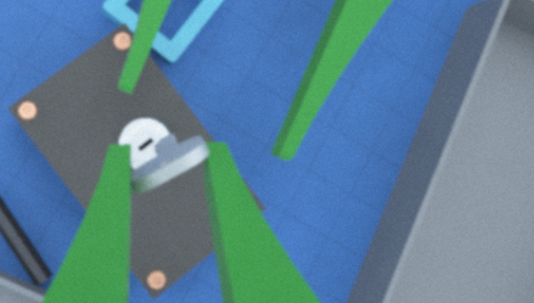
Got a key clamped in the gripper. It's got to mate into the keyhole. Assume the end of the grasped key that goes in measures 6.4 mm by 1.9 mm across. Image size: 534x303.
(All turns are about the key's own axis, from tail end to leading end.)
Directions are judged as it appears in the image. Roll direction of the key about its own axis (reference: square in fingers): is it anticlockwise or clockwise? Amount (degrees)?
28° anticlockwise

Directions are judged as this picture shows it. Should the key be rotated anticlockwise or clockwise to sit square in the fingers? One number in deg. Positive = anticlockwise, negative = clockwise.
-28

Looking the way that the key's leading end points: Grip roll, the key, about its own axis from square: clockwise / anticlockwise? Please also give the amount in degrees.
28° anticlockwise
